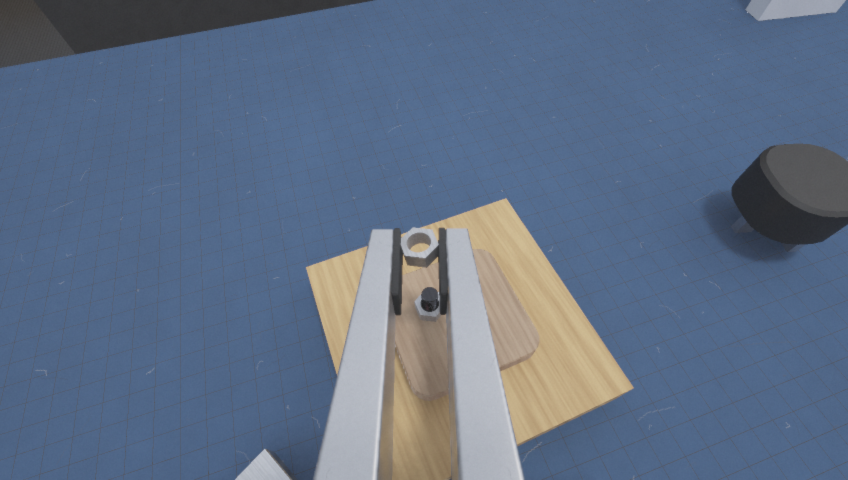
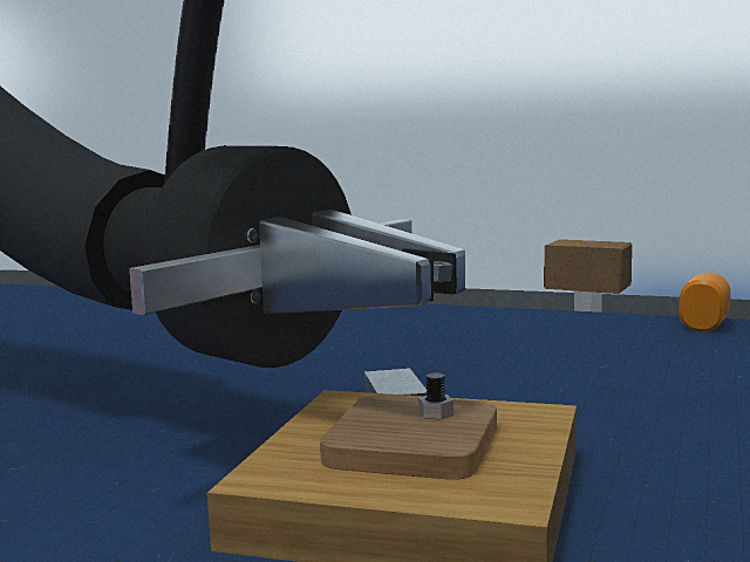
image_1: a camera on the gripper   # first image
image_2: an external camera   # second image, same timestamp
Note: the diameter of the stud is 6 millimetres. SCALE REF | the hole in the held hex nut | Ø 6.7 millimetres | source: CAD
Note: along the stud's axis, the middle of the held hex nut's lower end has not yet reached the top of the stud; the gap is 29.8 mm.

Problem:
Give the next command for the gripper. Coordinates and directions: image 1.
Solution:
Swing the held hex nut's rear end 5 degrees to the right and 4 degrees toward the viewer, pivoting on its leading end. Shift the held hex nut 2.5 mm to the right and 1.6 mm away from the viewer. Then slide it straight on.
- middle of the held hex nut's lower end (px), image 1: x=420, y=253
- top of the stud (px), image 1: x=429, y=294
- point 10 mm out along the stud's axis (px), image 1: x=429, y=280
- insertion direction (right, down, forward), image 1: [0.01, 0.55, 0.84]
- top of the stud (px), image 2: x=435, y=375
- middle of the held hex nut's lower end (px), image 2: x=433, y=279
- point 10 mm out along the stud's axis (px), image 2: x=434, y=344
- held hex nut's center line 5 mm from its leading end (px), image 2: x=435, y=263
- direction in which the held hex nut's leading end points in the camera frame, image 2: [-0.08, 0.98, 0.16]
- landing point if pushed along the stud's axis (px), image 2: x=435, y=372
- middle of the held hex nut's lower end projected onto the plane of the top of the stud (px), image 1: x=422, y=298
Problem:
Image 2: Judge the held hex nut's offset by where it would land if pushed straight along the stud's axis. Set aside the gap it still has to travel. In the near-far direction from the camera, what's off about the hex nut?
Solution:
It's too far from the camera.
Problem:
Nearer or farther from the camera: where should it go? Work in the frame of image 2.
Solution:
nearer
